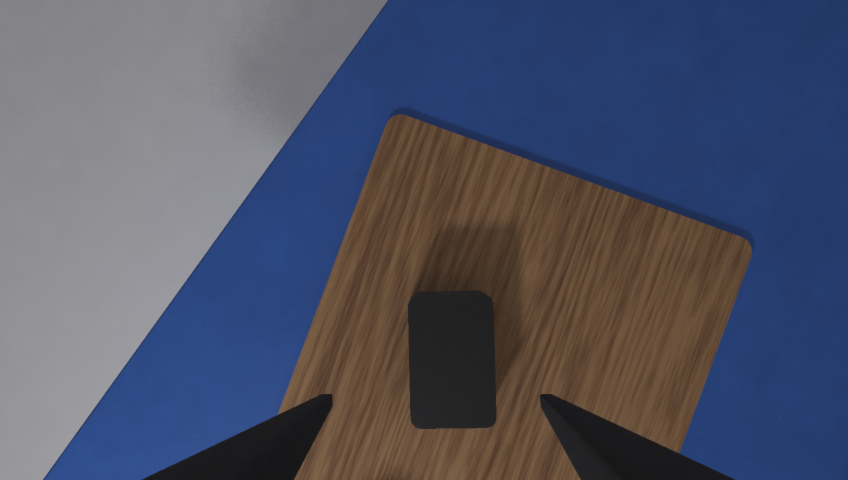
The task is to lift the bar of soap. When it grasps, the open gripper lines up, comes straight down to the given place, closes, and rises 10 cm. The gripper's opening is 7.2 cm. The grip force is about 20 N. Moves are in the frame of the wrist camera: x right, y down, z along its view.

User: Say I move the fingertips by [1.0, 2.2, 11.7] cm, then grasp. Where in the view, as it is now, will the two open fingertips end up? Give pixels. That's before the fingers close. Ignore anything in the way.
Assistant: [390, 363] and [504, 363]

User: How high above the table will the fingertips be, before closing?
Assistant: 2.9 cm

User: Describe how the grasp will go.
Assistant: The fingers miss it, and close on air.
